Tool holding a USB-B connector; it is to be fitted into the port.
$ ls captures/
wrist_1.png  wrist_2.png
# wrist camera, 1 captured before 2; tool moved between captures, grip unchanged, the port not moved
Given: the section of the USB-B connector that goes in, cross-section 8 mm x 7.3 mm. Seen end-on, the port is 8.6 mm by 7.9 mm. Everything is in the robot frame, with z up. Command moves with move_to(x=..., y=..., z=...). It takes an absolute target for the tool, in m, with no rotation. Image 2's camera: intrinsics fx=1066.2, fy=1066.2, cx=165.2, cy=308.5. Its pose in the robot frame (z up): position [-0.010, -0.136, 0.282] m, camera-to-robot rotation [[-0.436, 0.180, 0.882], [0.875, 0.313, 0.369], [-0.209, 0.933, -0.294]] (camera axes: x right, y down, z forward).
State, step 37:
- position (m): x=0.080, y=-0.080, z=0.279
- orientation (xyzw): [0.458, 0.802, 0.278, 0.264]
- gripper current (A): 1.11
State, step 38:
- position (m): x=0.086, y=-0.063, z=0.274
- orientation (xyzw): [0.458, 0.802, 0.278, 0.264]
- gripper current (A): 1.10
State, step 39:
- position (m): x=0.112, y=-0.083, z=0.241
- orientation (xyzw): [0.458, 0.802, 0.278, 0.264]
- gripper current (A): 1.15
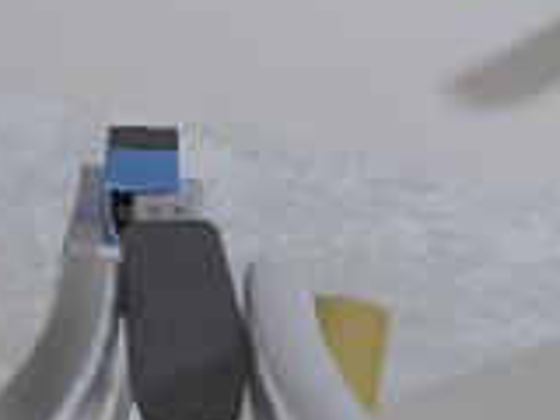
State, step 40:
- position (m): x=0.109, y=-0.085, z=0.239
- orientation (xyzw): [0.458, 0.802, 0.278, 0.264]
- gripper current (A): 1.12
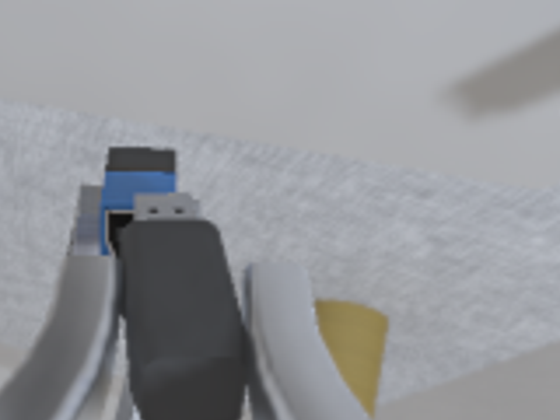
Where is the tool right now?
x=0.109, y=-0.085, z=0.239
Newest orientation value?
[0.458, 0.802, 0.278, 0.264]
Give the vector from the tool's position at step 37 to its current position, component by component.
x=0.029, y=-0.005, z=-0.040
